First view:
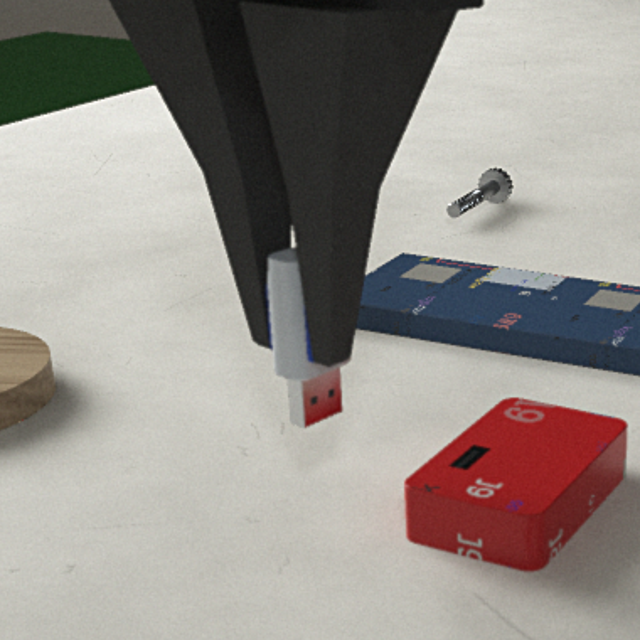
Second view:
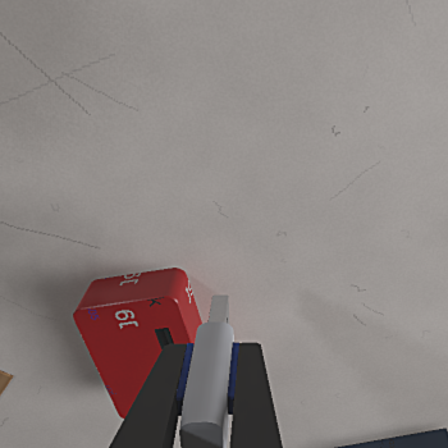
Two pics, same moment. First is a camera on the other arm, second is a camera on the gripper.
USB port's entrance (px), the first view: (470, 457)
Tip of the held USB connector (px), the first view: (316, 418)
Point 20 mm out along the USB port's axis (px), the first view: (468, 378)
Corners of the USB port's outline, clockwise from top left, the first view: (448, 466), (473, 444), (491, 448), (466, 470)
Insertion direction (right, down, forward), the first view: [-0.02, 0.90, 0.43]
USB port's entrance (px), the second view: (166, 341)
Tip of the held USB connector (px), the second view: (221, 310)
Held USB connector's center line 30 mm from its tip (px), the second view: (207, 411)
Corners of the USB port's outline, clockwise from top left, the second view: (153, 329), (168, 327), (177, 353), (163, 356)
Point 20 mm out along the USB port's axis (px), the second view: (150, 395)
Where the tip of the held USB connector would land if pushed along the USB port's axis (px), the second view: (226, 277)
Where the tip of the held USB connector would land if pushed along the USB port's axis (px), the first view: (321, 476)
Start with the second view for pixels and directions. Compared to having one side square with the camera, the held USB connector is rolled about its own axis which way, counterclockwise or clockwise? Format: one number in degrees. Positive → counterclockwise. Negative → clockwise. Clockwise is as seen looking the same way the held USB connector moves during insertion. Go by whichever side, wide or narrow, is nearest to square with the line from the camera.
8
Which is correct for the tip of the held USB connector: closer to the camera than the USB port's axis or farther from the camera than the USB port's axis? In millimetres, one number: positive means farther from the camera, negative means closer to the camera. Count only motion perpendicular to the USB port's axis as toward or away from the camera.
-31.4
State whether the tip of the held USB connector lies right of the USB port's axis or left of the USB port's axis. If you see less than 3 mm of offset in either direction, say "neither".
Right
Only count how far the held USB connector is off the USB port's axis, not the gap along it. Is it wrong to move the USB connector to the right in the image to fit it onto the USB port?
Yes
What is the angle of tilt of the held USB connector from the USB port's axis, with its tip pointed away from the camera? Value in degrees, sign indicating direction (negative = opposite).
-1
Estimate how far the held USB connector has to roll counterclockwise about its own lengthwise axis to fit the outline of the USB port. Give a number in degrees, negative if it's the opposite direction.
11
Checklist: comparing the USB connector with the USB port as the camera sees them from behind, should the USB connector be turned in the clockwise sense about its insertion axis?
No
